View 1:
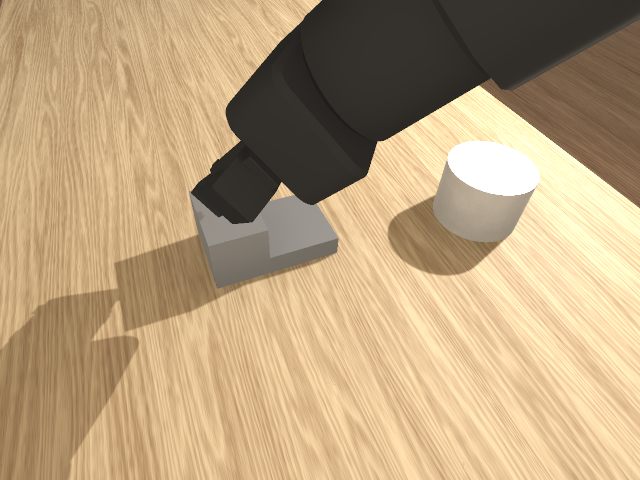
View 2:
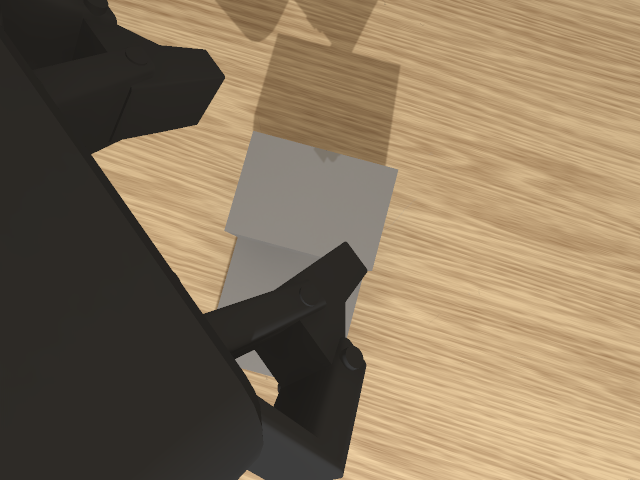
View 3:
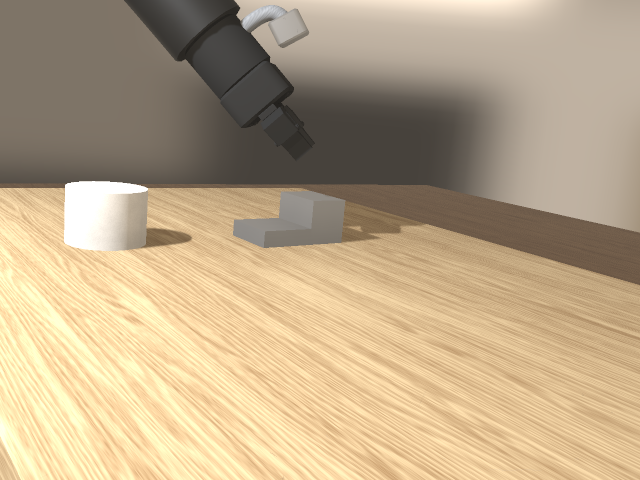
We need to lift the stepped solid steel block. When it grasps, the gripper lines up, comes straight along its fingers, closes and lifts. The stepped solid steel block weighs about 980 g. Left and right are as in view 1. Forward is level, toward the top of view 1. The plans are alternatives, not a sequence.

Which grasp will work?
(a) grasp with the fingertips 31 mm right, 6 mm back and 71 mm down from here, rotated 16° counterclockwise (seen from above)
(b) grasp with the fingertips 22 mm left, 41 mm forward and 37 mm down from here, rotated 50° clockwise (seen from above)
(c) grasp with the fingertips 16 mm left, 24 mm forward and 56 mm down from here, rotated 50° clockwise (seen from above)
(c)

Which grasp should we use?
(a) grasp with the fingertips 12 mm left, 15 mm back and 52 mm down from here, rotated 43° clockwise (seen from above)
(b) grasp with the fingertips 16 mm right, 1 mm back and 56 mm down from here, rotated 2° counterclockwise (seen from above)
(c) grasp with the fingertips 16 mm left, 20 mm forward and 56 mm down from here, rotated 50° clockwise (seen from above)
(c)

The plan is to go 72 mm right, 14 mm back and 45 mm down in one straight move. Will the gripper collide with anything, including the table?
No
